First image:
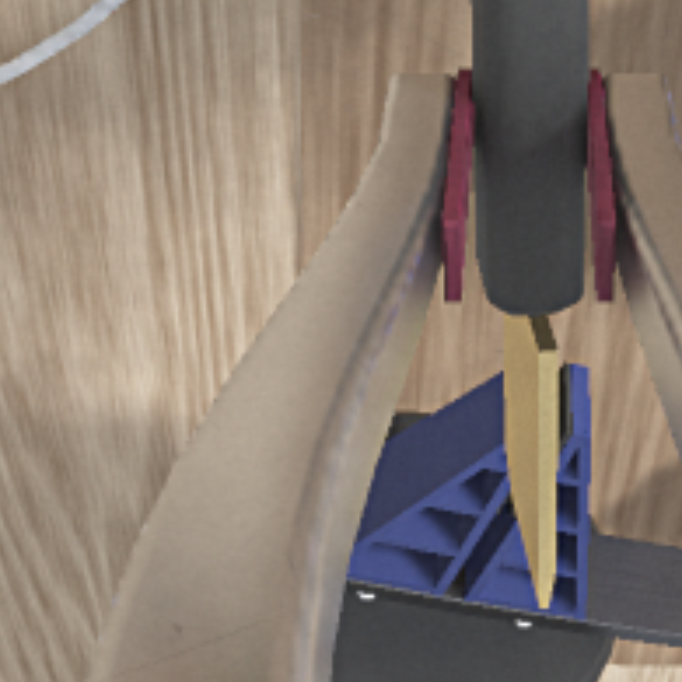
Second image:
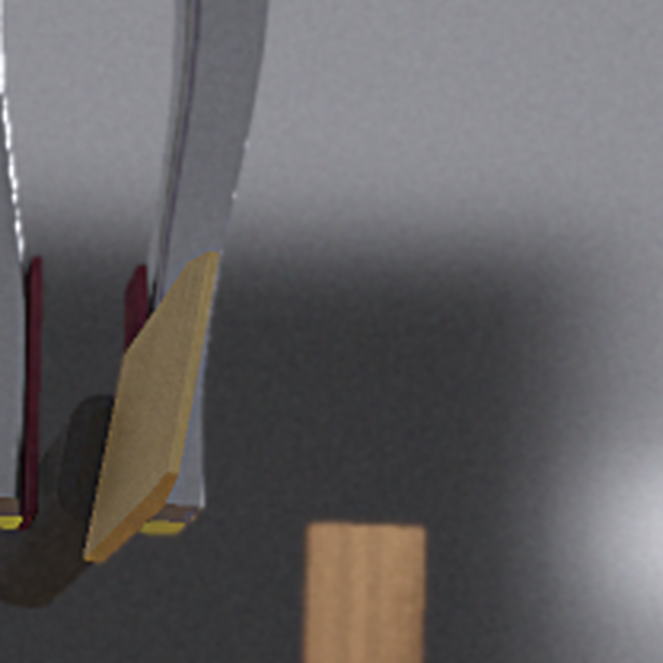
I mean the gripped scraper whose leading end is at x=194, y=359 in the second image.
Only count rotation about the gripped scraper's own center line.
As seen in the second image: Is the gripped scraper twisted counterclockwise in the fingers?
No
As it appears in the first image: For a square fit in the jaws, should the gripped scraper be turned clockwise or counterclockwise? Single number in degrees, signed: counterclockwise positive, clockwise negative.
-10
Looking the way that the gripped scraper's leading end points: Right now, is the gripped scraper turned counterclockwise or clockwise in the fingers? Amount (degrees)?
Counterclockwise, 10°
